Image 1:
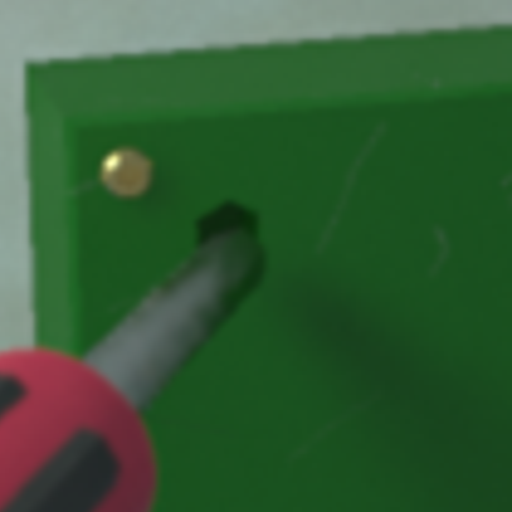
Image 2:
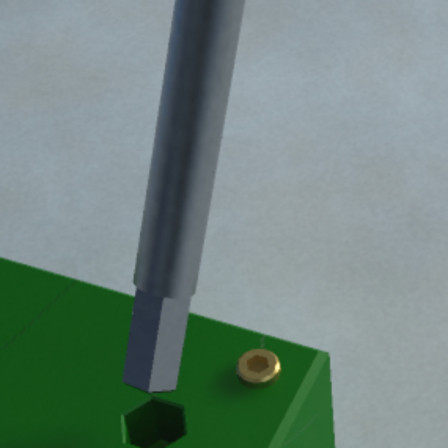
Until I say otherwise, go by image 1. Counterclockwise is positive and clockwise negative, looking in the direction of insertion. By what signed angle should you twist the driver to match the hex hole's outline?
+6°

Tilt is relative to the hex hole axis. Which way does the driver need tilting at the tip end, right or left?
Left

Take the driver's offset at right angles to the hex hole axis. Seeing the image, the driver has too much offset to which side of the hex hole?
The left

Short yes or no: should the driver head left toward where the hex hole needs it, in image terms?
No

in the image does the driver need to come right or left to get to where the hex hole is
right
